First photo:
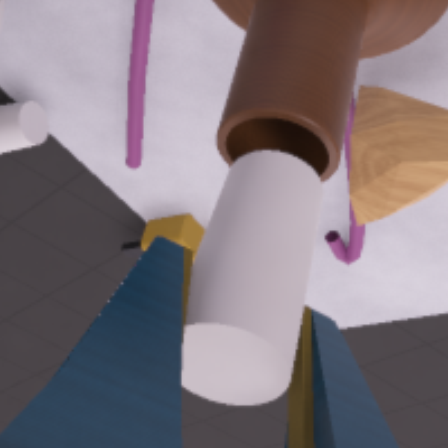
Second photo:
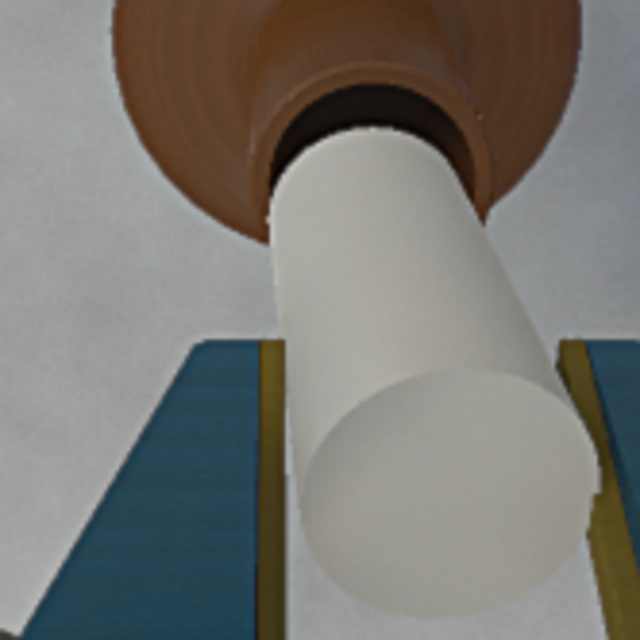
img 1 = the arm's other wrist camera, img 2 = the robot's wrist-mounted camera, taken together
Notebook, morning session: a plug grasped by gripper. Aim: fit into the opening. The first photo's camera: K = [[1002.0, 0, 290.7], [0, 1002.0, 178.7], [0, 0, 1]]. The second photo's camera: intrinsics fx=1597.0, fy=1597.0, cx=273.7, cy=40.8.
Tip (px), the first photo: x=275, y=187
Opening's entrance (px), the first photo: x=277, y=152
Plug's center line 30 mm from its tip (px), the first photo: x=238, y=317
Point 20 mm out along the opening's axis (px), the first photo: x=255, y=241
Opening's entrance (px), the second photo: x=372, y=182
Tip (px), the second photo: x=366, y=217
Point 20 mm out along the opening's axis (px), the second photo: x=386, y=263
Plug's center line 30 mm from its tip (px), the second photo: x=425, y=414
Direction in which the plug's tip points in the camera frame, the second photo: [-0.09, -0.37, 0.92]
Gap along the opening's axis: 8 mm
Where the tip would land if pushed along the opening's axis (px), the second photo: x=361, y=187
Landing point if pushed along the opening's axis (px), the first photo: x=283, y=153
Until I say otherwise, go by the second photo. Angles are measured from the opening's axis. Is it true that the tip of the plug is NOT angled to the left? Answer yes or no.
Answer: no
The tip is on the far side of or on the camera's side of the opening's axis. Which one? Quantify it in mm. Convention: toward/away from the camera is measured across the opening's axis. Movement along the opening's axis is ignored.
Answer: 0 mm
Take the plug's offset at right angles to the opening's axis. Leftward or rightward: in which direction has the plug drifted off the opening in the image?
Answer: Leftward
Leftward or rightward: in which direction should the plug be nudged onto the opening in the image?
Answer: Rightward
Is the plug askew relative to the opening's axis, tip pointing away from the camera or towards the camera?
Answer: Towards
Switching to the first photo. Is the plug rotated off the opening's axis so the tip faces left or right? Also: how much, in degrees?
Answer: Right, 2°
